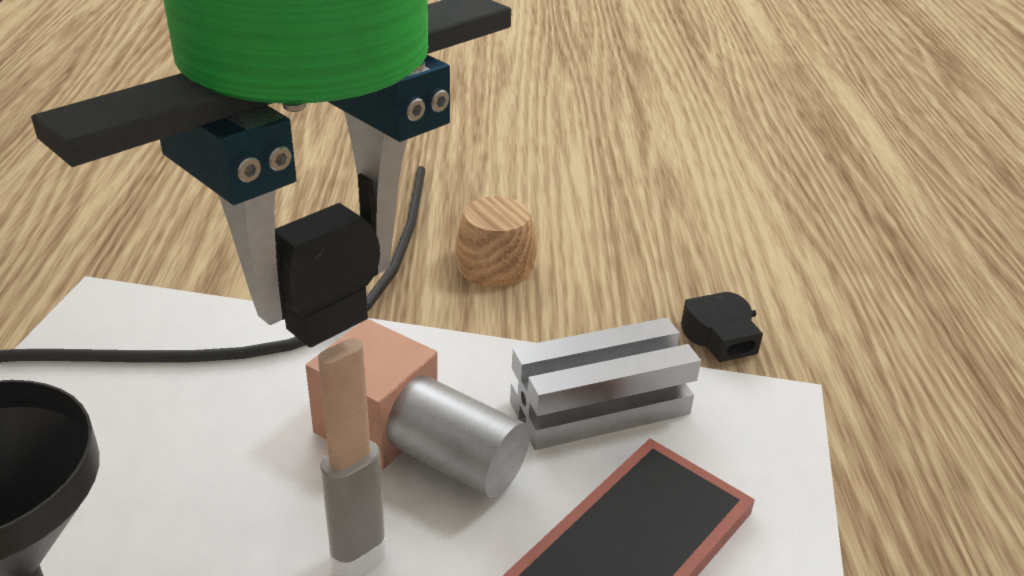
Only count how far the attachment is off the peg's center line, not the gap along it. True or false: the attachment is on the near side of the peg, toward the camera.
False
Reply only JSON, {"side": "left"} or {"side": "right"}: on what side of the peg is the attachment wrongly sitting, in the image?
{"side": "left"}
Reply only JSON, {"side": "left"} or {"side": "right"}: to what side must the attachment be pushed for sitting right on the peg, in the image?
{"side": "right"}
